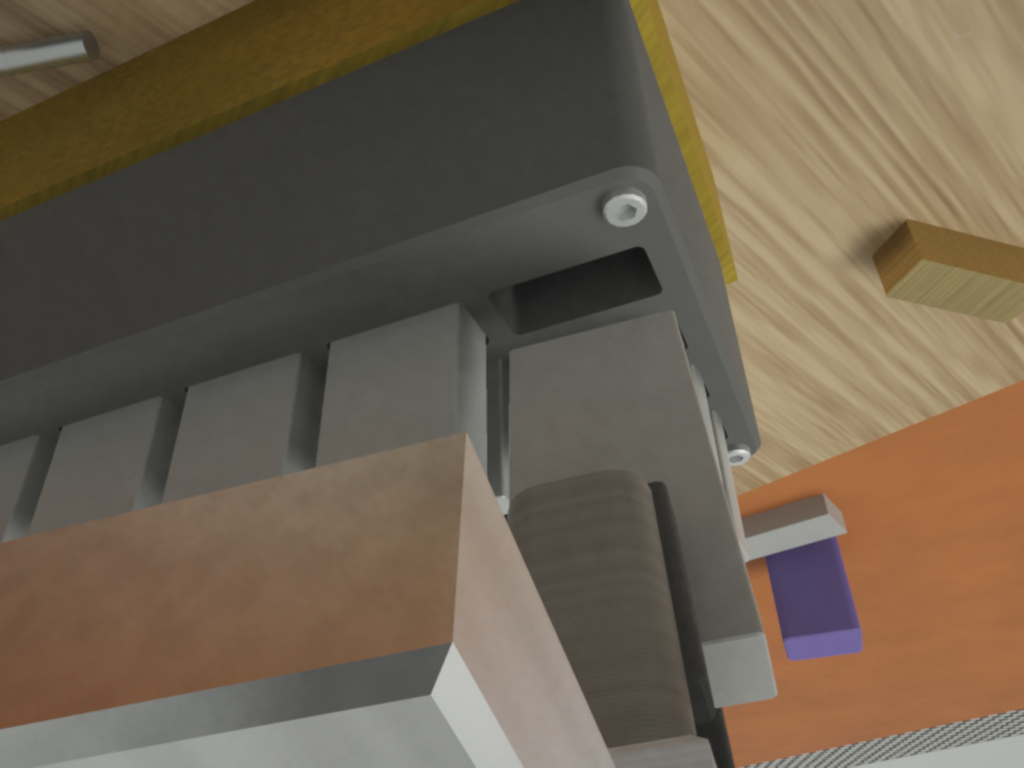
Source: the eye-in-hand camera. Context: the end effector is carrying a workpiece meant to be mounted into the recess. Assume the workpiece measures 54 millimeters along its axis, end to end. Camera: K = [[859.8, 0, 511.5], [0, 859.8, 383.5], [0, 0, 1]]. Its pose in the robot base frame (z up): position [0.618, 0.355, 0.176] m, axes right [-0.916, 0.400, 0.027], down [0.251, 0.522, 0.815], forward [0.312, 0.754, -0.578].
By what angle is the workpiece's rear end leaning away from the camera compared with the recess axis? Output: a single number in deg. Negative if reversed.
-18
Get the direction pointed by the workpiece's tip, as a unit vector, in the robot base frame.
[0.10, 0.29, -0.95]
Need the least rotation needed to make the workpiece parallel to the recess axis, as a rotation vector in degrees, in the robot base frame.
[-17, 6, 0]
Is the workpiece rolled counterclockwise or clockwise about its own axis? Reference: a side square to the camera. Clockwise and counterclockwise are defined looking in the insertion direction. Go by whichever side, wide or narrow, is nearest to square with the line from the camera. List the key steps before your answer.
Across its tip, its midline runs from (518, 377) to (680, 338)
Square to the camera, that would run from (516, 369) to (681, 346)
So it's rolled about 7° counterclockwise
=> counterclockwise
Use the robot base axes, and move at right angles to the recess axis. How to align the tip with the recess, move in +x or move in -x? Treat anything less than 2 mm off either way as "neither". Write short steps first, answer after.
Move right ≈ -2.4 mm, along [-0.96, 0.28, 0.00]
Move away from the camera ≈ 0.7 mm, along [0.28, 0.96, 0.00]
x: -2.4 × -0.96 + 0.7 × 0.28 = 2.5 mm
=> +x
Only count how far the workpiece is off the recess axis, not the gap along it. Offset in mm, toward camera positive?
0.7 mm
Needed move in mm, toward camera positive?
-0.7 mm
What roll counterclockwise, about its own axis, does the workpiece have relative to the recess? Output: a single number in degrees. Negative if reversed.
-7
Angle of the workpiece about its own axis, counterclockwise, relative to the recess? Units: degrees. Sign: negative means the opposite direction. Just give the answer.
-7
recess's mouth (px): (575, 293)
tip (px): (598, 358)
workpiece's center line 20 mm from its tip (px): (610, 449)
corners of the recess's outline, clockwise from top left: (485, 293), (642, 244), (664, 292), (515, 336)
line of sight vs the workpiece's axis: 36 deg
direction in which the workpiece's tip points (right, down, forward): [0.00, -0.60, 0.80]
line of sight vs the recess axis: 49 deg
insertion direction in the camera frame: [-0.03, -0.82, 0.58]
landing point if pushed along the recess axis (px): (590, 288)
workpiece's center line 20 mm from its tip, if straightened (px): (610, 479)
